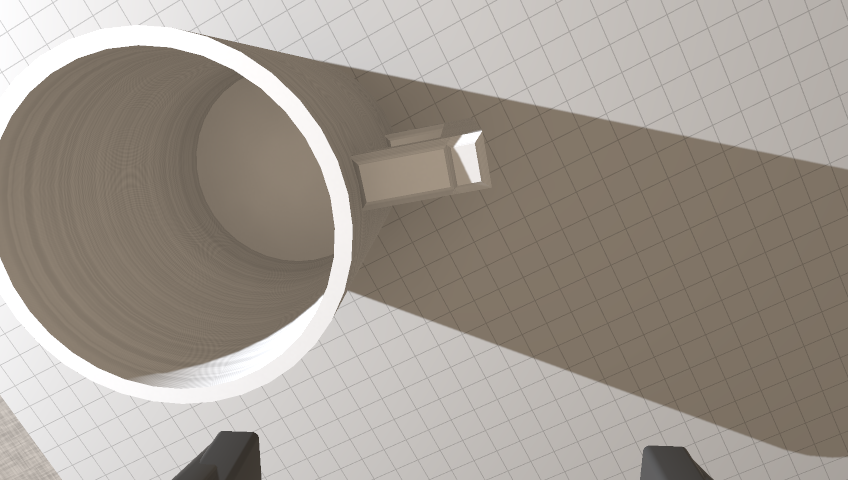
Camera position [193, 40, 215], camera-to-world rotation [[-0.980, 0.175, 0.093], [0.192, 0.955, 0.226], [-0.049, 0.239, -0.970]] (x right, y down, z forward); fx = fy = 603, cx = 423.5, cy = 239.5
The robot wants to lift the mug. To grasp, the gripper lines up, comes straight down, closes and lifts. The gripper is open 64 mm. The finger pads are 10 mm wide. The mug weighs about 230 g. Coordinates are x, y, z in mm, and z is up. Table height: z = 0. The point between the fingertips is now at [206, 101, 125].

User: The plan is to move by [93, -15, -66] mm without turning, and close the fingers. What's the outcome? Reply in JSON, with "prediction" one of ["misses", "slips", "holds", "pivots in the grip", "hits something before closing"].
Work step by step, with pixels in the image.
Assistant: Open fingertips: [10, 326] and [229, 331]
Their height above the table: 60 mm
Way in: a finger hits the mug at [158, 383].
Answer: {"prediction": "hits something before closing"}
